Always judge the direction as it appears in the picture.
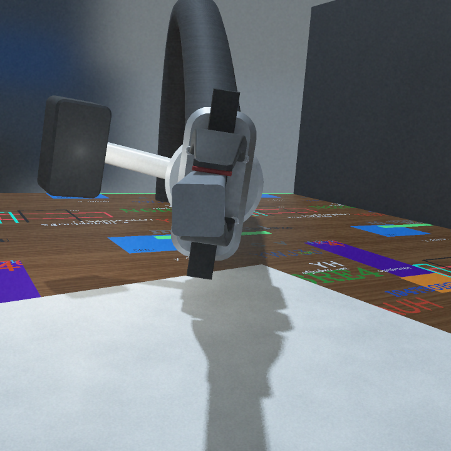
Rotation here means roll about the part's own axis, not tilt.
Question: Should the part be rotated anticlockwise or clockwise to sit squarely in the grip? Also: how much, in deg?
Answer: Clockwise, 7°

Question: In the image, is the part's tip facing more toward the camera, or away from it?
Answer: Toward

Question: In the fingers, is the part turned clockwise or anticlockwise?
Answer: Anticlockwise
